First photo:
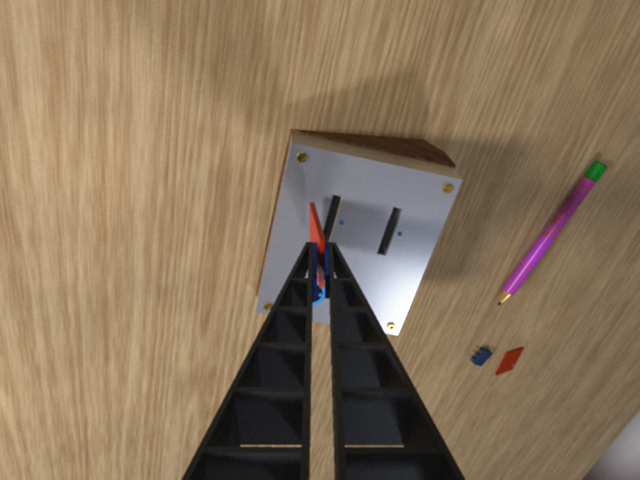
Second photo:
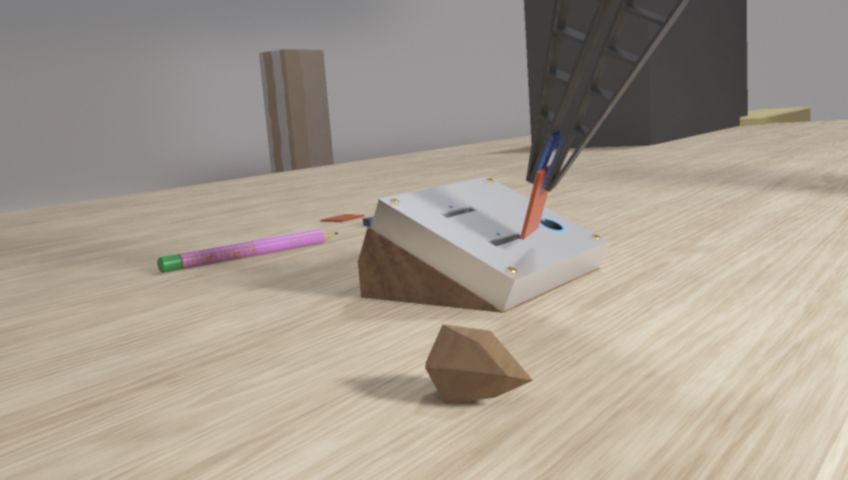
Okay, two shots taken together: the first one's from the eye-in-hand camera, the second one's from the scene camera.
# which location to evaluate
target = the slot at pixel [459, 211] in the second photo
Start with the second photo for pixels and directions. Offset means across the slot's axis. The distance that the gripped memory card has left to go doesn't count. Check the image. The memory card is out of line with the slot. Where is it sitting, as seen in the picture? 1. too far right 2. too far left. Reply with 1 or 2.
1
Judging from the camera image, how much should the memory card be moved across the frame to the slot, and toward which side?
35.1 mm toward the left
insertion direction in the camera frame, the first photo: [-0.04, -0.51, 0.86]
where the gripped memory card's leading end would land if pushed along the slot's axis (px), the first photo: [311, 217]
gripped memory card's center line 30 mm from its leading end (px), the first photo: [321, 261]
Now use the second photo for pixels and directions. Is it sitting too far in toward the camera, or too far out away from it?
Too far in toward the camera
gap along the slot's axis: 7.9 mm
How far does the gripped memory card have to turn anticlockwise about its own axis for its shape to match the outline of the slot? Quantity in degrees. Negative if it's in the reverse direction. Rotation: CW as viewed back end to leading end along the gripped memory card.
-13
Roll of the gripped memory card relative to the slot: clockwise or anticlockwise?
anticlockwise
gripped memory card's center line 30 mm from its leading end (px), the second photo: [545, 172]
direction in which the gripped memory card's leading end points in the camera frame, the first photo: [-0.14, -0.53, 0.83]
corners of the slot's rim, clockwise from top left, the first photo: [393, 207], [401, 209], [385, 254], [377, 253]
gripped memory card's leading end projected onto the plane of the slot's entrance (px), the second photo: [523, 248]
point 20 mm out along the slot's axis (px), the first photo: [397, 253]
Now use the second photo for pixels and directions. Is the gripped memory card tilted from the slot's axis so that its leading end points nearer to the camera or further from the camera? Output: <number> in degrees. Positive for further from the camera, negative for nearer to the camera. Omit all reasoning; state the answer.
-3
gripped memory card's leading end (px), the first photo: [311, 225]
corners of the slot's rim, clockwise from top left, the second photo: [440, 213], [470, 206], [476, 209], [446, 217]
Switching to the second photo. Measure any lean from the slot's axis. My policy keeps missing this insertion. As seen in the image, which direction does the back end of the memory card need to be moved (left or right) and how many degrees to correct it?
Right, 5 degrees
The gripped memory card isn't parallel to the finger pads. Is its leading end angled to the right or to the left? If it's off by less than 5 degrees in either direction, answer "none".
right
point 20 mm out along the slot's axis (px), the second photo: [471, 174]
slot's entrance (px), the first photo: [389, 231]
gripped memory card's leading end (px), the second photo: [529, 233]
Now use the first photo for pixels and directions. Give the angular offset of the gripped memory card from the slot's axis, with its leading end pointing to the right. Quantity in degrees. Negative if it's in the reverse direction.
-5
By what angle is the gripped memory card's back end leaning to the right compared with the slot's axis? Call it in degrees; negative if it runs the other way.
5
